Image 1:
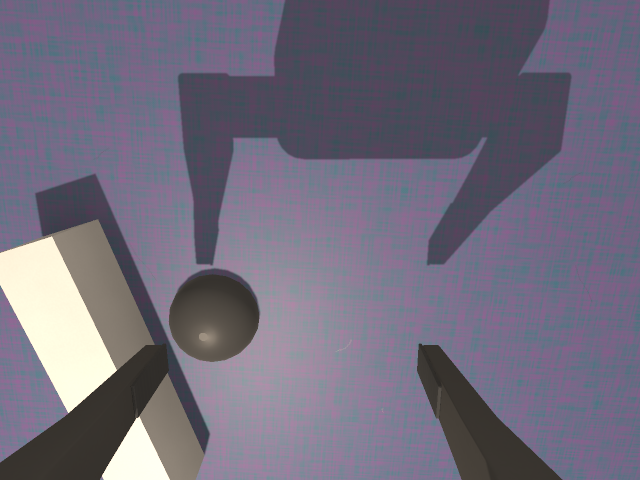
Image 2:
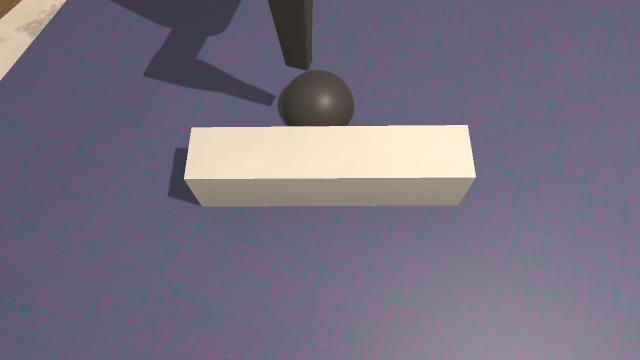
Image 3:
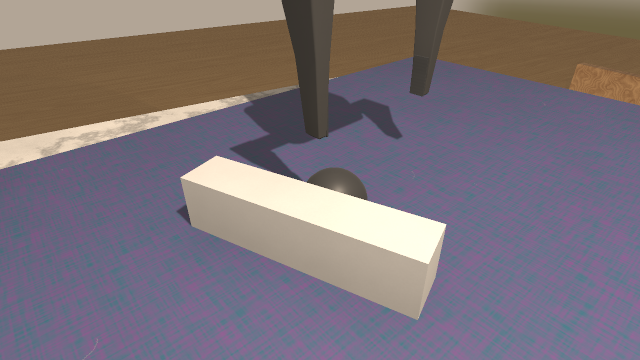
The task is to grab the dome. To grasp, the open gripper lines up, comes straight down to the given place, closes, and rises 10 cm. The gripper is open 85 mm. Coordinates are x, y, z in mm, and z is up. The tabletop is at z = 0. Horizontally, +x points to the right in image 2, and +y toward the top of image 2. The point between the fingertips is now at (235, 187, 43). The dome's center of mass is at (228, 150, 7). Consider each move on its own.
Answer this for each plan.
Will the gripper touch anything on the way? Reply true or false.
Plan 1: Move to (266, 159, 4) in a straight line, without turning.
true
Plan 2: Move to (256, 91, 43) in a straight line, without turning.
false
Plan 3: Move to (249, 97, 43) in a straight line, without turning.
false
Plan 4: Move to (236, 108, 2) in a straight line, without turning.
true
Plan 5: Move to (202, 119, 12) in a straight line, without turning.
true
